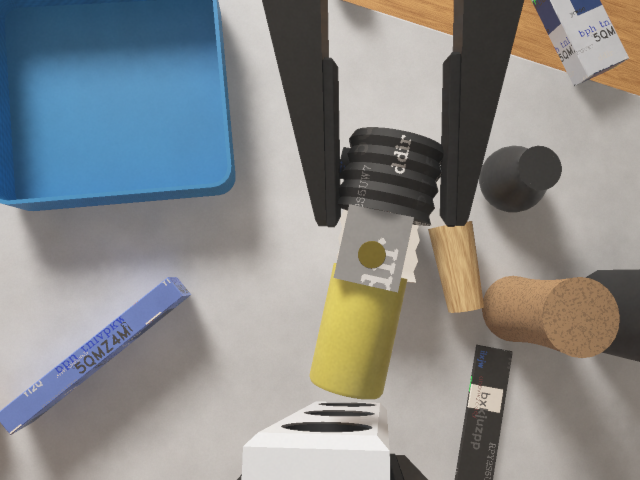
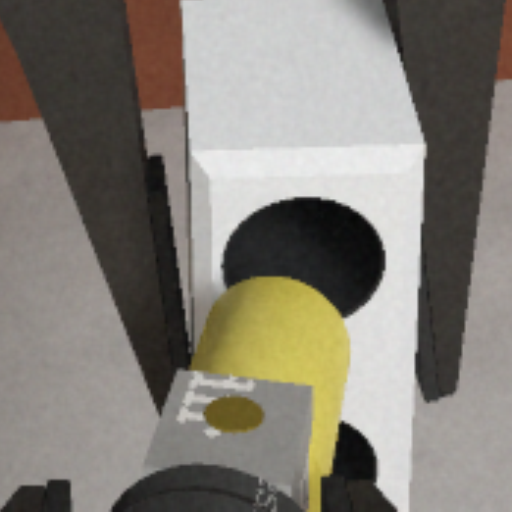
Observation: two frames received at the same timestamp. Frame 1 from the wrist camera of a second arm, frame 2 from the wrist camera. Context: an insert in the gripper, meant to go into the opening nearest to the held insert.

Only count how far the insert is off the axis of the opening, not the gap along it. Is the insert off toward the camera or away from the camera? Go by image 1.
away from the camera
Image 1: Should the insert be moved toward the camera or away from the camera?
toward the camera
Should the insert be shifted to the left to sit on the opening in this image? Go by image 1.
Yes
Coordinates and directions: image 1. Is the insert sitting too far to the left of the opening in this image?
No
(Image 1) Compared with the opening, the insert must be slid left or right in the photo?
Left
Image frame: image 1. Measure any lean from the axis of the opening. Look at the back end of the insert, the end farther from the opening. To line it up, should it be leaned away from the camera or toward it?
Away
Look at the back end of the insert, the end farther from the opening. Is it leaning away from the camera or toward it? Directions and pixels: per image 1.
Toward it
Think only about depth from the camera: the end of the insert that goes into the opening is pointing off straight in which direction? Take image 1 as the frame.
Away from the camera
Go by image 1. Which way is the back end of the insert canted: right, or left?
It's canted right.
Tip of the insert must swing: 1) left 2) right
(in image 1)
2
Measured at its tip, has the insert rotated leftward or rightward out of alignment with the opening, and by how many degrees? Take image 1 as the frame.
Leftward, 12.0°
